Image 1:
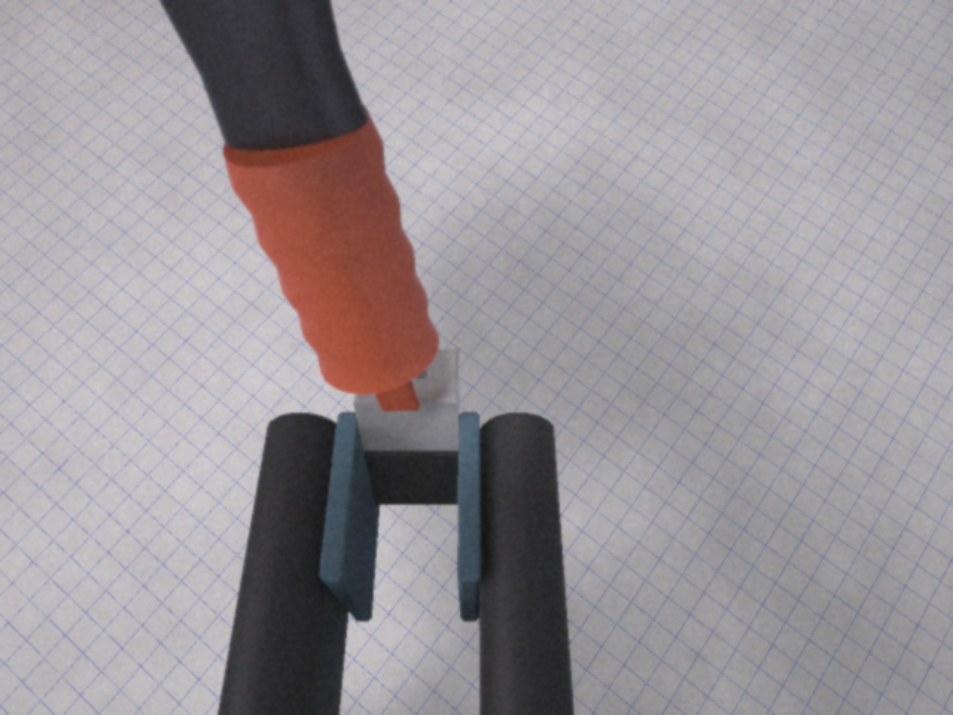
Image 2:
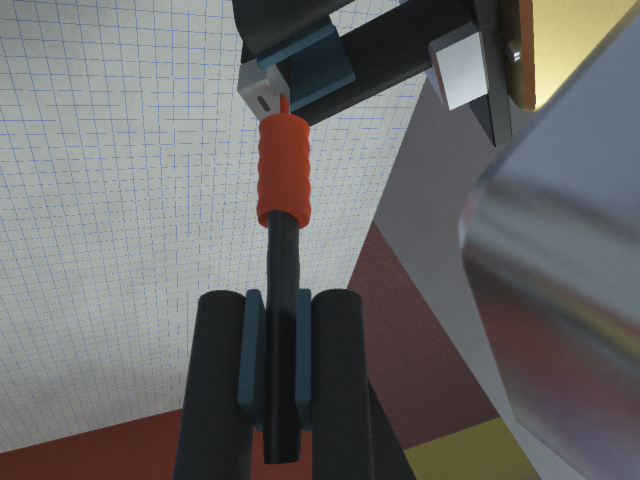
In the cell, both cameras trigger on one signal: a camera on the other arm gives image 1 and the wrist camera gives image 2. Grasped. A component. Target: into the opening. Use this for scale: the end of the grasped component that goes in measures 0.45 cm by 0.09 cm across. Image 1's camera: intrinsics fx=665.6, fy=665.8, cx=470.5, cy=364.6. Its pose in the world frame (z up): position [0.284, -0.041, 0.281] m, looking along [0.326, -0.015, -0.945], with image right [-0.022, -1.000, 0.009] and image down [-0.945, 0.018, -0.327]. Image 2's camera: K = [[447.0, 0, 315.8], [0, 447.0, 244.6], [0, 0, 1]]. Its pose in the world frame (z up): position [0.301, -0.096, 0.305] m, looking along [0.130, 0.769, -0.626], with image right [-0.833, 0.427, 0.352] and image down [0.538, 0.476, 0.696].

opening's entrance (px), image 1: [407, 372]
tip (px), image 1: [400, 408]
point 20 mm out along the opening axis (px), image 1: [392, 230]
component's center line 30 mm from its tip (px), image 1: [304, 153]
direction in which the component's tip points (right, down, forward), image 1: [0.17, 0.70, 0.70]
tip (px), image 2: [284, 98]
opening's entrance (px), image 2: [263, 103]
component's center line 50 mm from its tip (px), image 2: [283, 304]
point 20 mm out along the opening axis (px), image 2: [258, 166]
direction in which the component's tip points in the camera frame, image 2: [-0.02, -0.93, 0.36]
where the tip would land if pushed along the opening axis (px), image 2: [284, 97]
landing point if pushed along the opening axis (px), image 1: [401, 411]
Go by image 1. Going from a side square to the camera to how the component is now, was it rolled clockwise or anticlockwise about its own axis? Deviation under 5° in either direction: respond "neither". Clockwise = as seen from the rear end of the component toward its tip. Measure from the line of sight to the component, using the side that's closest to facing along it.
clockwise
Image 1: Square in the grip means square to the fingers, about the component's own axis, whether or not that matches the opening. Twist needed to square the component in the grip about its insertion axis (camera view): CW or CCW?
CW
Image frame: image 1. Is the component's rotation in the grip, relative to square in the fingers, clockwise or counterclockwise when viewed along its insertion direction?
Counterclockwise
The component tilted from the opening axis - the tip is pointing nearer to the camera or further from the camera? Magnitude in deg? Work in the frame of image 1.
nearer, 5°
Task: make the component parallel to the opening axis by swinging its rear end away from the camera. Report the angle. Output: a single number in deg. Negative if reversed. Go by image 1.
-5
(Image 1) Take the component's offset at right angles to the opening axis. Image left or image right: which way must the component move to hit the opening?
Image right
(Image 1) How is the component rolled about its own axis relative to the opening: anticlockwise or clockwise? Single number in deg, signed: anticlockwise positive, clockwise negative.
-7
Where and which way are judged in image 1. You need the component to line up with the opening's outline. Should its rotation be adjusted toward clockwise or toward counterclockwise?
It should be adjusted toward counterclockwise.
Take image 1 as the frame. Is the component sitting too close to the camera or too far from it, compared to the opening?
Too close
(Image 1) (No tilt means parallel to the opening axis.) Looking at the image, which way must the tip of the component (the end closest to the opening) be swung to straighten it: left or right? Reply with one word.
left
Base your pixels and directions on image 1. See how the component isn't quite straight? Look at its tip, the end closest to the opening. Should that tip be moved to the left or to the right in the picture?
Left
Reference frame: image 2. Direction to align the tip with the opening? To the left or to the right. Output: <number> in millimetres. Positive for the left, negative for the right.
4.9
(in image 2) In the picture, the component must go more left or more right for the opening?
More left
